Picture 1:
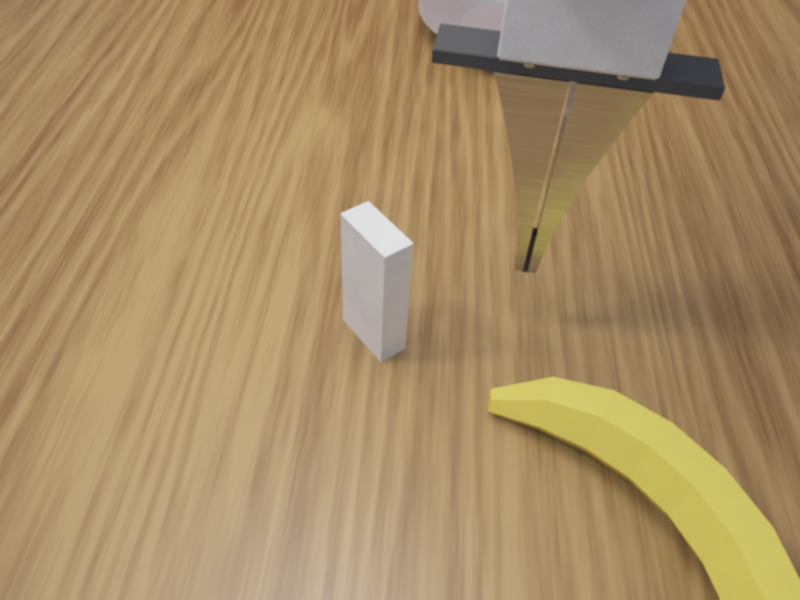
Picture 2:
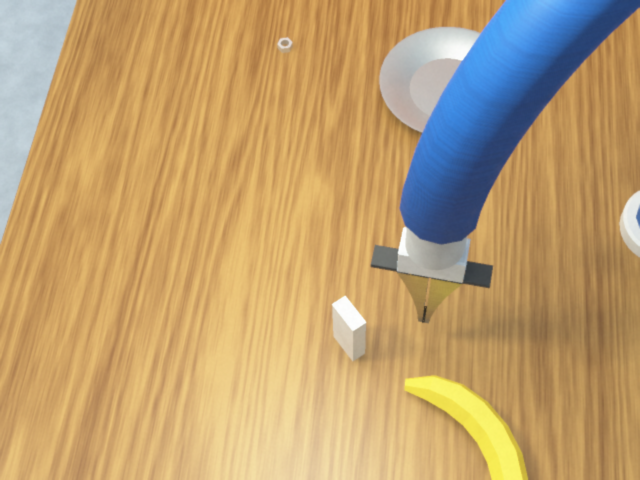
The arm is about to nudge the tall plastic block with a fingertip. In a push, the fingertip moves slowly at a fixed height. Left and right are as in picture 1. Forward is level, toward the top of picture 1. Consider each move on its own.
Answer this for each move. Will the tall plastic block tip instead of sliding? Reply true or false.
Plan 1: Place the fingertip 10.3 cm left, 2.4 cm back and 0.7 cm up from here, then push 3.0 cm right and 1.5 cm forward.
true
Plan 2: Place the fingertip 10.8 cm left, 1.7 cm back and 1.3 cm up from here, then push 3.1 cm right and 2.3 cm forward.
true
